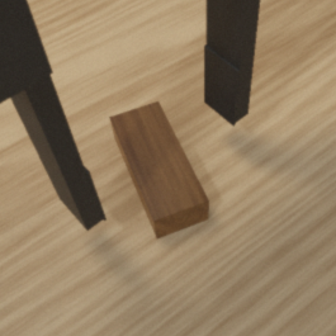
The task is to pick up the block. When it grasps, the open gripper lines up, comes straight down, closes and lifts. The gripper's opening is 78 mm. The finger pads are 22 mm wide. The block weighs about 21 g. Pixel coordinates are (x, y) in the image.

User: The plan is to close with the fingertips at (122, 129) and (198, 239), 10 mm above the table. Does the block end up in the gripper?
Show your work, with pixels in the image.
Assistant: Way in: a finger hits the block at (111, 123).
Answer: No.
